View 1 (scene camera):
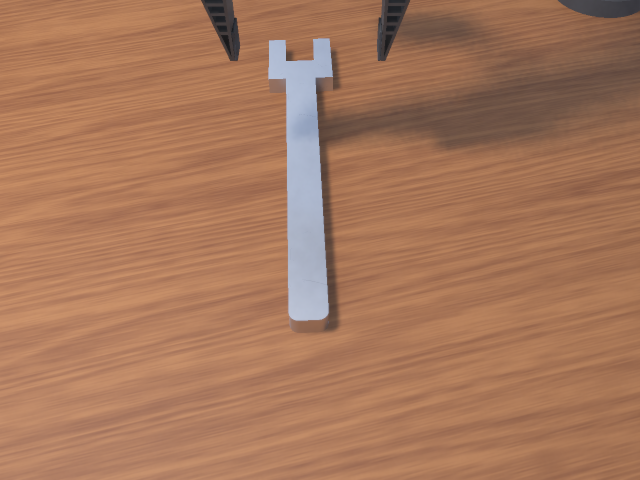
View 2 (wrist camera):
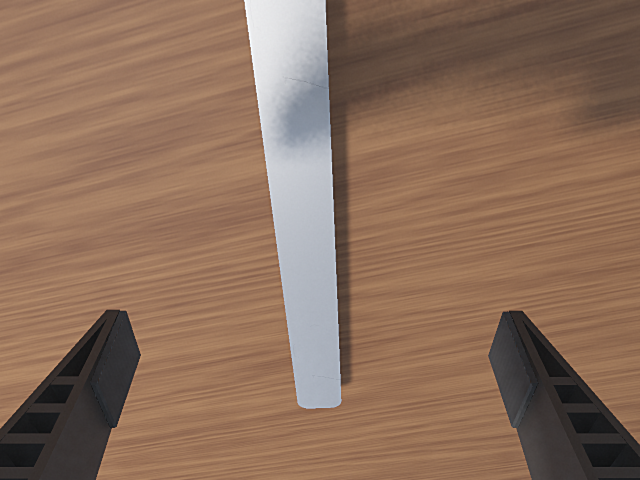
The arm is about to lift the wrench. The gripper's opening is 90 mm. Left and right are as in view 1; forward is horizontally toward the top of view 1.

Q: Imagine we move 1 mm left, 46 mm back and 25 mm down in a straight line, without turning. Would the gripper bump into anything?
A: No.
